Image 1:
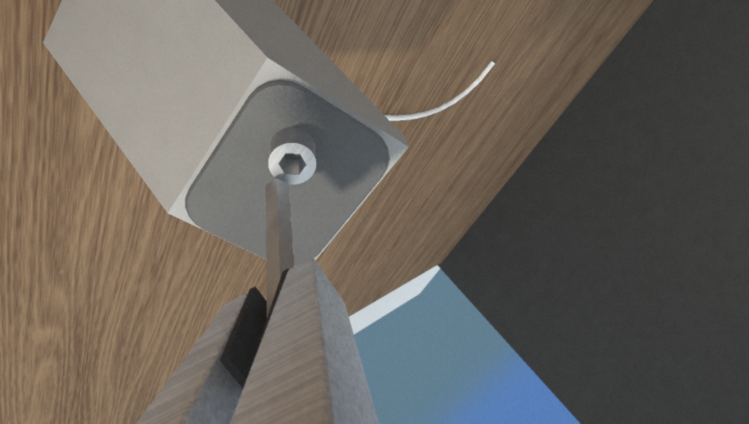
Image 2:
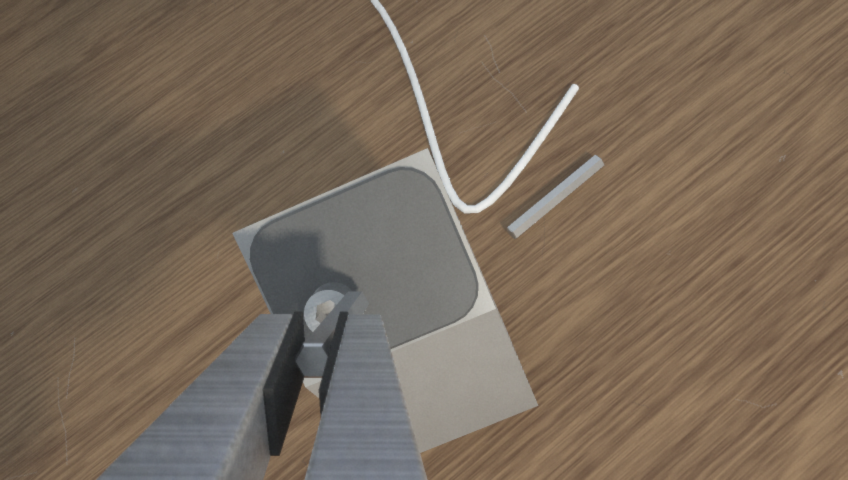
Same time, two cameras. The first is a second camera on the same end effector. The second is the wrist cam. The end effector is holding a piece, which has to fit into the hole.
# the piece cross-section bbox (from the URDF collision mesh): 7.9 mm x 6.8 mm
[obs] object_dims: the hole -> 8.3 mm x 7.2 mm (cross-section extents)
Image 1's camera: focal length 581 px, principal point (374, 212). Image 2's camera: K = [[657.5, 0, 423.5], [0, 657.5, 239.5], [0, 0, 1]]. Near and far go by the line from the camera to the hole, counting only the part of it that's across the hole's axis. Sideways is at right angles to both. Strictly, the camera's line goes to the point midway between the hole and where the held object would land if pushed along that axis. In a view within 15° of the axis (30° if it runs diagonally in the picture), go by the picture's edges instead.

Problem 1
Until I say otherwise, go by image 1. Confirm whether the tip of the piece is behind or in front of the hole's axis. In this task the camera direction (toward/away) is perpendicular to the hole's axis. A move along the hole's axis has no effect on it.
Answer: behind
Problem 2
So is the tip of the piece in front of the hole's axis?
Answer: no
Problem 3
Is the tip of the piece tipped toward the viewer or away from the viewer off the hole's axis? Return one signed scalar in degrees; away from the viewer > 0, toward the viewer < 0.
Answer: -1
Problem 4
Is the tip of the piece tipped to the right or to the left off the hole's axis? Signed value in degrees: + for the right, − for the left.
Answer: -3
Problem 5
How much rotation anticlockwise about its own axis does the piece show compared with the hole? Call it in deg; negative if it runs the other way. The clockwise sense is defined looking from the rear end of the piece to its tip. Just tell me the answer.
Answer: -23
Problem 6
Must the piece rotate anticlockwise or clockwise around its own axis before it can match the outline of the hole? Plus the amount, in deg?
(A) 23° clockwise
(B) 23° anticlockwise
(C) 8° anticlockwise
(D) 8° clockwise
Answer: B
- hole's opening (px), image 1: (292, 164)
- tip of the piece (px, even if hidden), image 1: (277, 188)
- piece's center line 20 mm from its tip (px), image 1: (279, 228)
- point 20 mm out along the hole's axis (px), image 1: (291, 200)
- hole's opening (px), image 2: (328, 314)
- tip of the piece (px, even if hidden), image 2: (355, 303)
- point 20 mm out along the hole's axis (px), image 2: (316, 334)
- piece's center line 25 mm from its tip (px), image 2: (341, 322)
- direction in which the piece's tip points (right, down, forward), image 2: [0.04, -0.10, 0.99]
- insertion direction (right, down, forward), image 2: [0.01, -0.14, 0.99]
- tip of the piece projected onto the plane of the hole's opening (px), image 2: (356, 301)
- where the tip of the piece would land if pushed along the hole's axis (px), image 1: (277, 185)
